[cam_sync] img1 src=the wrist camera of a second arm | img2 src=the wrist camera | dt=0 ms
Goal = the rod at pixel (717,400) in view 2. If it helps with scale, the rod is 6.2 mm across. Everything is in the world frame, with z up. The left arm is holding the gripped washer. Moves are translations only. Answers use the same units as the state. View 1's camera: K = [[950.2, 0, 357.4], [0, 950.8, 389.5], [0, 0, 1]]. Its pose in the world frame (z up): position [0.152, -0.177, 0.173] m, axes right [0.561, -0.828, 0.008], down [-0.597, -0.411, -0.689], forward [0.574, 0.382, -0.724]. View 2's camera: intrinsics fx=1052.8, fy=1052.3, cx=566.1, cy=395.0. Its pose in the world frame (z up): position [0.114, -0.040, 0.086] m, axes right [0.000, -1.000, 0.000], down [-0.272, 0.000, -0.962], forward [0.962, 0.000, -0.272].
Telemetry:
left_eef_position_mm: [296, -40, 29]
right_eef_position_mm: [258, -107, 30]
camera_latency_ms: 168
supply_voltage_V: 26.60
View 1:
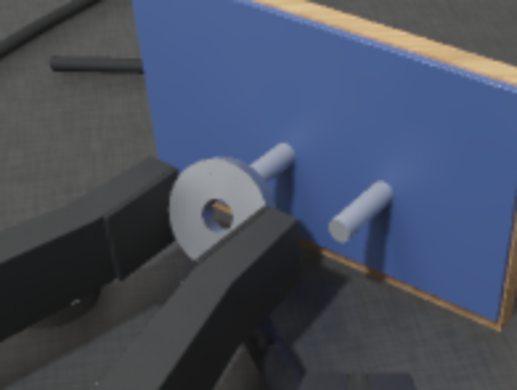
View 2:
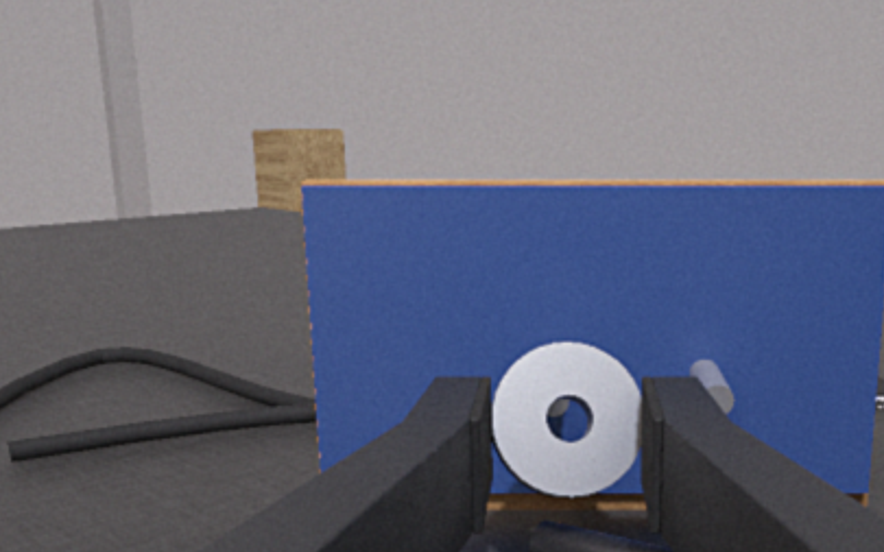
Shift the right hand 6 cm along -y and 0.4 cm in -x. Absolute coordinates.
[254, -167, 30]
